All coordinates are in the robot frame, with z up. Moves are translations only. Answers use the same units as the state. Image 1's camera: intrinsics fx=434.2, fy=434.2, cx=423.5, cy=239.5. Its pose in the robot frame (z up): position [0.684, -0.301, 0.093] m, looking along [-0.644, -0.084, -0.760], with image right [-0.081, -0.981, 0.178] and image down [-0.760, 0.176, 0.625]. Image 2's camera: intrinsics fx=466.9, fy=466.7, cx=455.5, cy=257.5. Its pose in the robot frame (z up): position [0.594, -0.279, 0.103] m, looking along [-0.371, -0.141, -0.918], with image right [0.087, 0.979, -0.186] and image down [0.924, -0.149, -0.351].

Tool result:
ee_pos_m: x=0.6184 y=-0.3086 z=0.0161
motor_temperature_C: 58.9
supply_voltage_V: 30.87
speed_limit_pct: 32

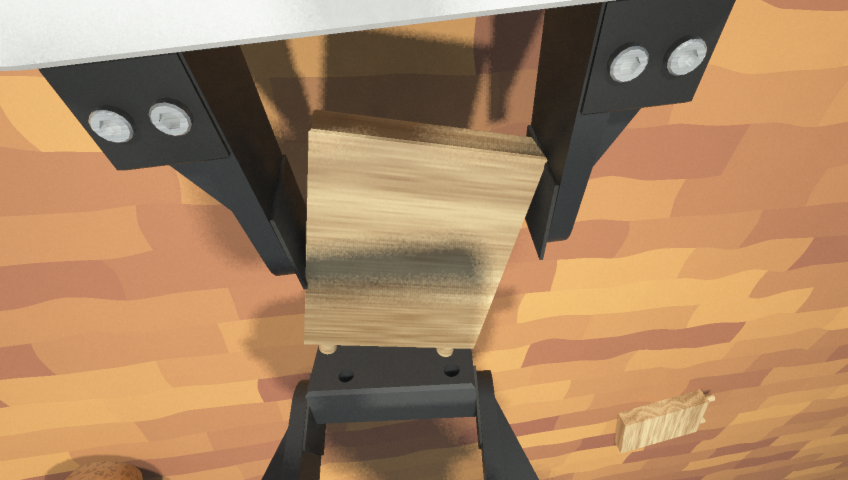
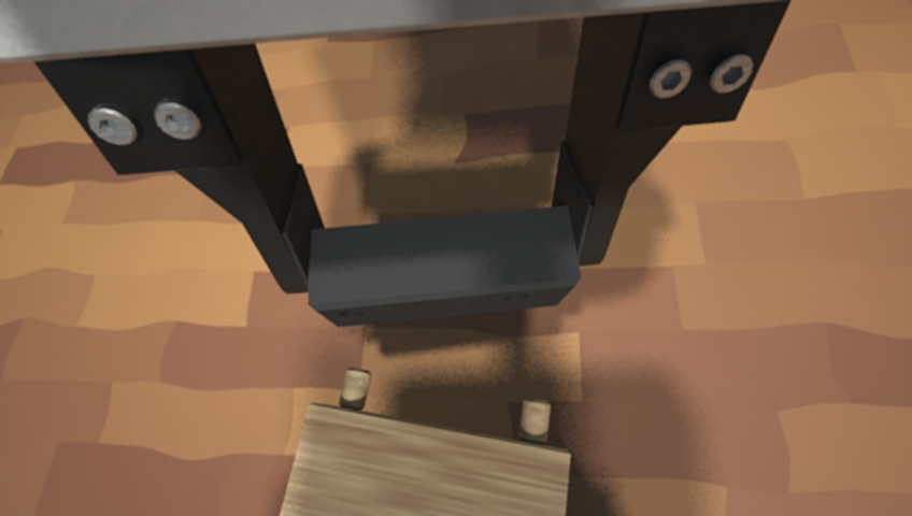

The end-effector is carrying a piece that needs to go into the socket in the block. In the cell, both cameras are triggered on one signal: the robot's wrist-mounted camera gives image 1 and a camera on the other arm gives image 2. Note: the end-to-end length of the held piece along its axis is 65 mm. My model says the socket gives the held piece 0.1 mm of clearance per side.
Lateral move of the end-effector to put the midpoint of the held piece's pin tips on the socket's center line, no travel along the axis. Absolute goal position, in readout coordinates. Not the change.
x=0.6182 y=-0.3102 z=0.0127
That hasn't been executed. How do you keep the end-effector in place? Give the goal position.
x=0.6184 y=-0.3086 z=0.0161
